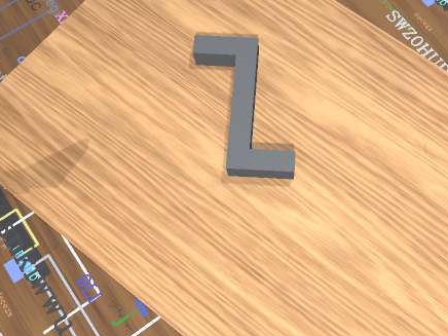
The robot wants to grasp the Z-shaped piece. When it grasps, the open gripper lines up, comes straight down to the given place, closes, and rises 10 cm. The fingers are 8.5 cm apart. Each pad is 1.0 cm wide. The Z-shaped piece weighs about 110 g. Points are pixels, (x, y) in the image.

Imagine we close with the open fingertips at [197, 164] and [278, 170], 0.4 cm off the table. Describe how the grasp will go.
A finger hits the Z-shaped piece on the way in.
